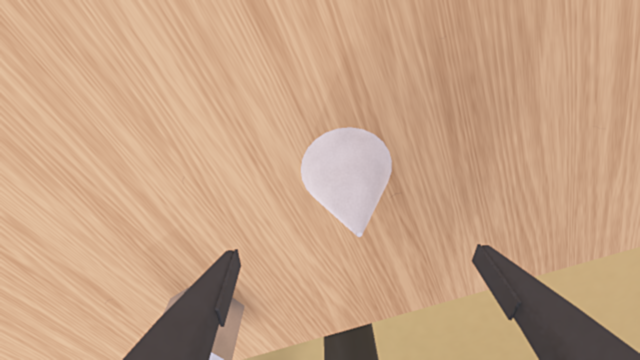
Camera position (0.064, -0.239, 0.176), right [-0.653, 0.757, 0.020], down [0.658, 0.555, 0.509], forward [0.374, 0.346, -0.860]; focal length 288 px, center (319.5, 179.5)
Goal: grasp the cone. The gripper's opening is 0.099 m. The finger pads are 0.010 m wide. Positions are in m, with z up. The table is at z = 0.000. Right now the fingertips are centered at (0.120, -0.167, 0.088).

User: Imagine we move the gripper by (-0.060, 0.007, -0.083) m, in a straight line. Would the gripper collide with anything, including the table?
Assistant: No.

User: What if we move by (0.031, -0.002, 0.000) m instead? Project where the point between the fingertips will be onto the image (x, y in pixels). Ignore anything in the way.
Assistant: (307, 290)

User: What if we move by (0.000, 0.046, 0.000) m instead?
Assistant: (426, 299)

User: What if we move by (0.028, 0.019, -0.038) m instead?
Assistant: (338, 249)
